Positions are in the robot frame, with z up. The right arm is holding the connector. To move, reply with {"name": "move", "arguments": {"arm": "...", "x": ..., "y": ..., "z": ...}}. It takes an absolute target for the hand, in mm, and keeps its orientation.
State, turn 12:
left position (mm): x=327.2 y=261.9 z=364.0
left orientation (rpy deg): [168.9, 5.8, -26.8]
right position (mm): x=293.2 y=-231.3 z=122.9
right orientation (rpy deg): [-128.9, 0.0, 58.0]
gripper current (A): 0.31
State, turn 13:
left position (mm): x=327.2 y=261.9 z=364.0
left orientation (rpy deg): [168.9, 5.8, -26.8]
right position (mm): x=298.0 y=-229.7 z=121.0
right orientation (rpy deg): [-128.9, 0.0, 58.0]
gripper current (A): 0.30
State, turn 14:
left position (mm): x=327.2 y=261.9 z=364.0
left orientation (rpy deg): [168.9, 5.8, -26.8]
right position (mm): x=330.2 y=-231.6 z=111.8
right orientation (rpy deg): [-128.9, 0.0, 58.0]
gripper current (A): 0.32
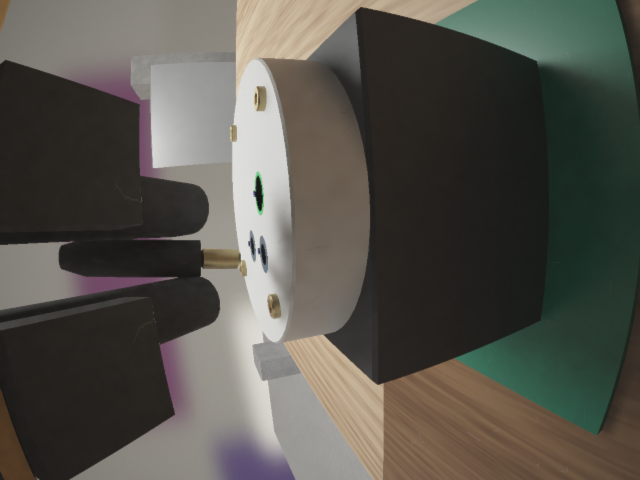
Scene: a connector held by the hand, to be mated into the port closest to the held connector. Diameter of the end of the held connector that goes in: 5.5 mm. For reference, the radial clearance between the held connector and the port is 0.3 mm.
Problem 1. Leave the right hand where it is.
{"name": "move", "arguments": {"arm": "right", "x": 330.2, "y": -231.6, "z": 111.8}}

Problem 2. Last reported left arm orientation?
[168.9, 5.8, -26.8]
